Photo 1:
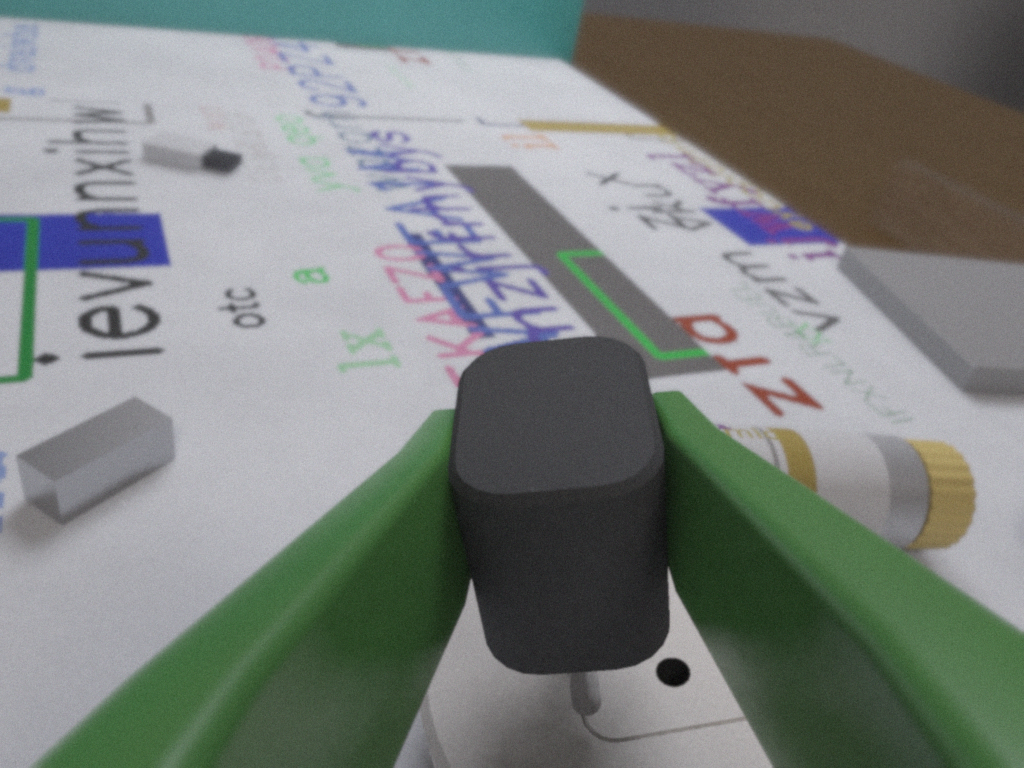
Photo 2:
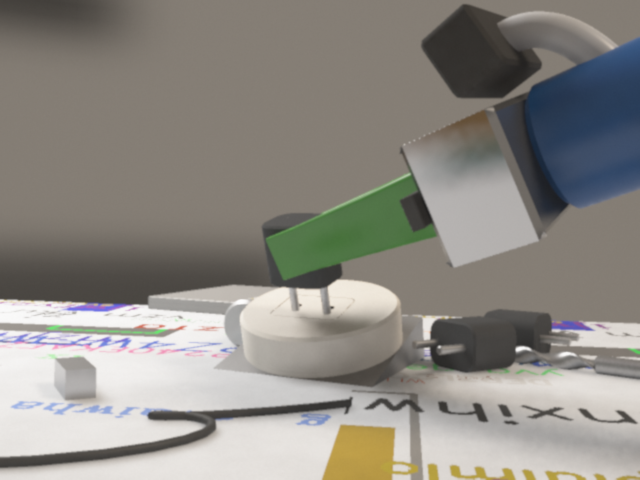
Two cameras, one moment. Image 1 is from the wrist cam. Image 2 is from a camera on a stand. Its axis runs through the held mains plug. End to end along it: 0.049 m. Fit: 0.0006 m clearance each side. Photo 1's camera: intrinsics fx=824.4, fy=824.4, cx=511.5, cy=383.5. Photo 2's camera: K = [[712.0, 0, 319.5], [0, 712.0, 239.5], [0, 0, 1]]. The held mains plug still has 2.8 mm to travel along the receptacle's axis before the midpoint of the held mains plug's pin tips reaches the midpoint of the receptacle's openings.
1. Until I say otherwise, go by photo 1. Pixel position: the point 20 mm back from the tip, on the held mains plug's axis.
[572, 566]

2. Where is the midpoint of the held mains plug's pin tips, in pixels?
[583, 653]

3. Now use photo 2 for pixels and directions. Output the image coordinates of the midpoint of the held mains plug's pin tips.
[311, 311]

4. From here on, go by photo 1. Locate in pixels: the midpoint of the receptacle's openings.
[657, 623]

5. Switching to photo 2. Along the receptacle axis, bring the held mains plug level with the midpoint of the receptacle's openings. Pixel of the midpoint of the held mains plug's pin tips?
[311, 316]

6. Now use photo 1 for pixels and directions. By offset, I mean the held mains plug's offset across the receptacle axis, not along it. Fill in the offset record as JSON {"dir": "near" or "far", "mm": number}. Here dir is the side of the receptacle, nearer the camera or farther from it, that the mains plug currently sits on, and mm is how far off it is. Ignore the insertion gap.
{"dir": "near", "mm": 7.6}

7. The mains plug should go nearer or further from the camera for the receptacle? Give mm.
Further, 7.6 mm.

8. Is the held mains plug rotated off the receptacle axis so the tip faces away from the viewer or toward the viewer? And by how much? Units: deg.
toward, 2 degrees

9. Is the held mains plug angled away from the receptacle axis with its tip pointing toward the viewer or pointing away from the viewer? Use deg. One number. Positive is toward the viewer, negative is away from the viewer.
+2

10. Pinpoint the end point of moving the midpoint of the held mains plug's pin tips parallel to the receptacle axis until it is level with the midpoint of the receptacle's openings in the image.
[584, 663]

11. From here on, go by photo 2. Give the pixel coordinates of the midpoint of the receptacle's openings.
[313, 306]

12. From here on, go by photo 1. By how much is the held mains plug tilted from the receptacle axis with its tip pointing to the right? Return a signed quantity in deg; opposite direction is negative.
+1

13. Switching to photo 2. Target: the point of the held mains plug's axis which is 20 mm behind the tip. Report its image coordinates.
[306, 275]

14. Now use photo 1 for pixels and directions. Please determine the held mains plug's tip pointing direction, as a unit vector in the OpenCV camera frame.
[0.13, 0.82, 0.55]

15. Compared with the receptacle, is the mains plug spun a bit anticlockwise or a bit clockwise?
clockwise

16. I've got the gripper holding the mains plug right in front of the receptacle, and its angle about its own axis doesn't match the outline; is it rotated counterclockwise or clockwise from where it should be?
It's rotated 7° clockwise from where it should be.

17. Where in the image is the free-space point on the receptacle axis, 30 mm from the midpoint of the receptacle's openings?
[656, 494]

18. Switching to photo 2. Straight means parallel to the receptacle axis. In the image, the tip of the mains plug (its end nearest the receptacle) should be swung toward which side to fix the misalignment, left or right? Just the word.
left

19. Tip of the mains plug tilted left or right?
Right

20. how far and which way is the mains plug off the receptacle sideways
1.2 mm left
